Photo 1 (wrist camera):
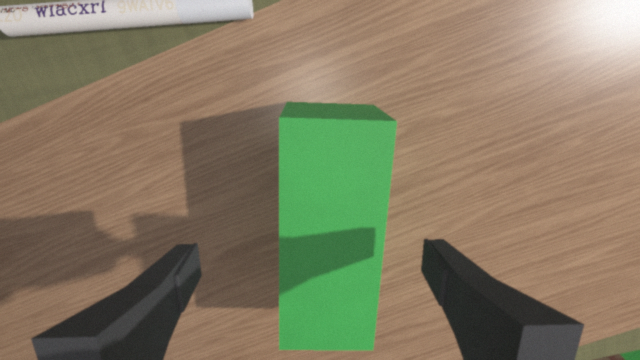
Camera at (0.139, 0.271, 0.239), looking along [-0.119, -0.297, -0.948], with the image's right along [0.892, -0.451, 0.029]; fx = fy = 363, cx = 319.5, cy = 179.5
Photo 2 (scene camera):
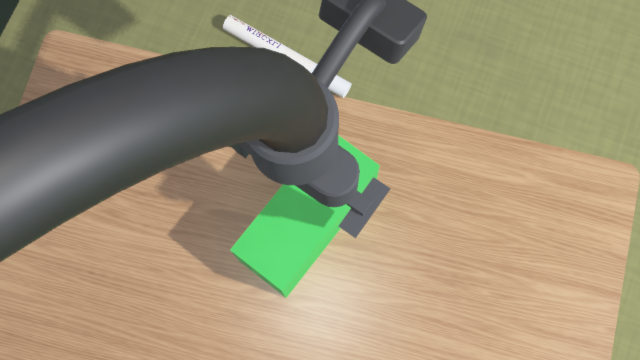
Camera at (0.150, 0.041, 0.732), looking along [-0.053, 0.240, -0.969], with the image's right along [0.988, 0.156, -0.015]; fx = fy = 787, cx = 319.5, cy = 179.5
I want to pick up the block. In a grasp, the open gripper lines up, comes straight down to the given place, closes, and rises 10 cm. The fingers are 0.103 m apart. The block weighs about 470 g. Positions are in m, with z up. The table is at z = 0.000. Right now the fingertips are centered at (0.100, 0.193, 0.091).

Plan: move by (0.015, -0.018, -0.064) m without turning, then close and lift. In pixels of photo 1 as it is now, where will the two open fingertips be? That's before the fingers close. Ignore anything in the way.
(265, 218) and (425, 216)

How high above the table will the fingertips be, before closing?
0.027 m

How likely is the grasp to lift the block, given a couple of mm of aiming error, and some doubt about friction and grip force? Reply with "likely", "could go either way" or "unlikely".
likely
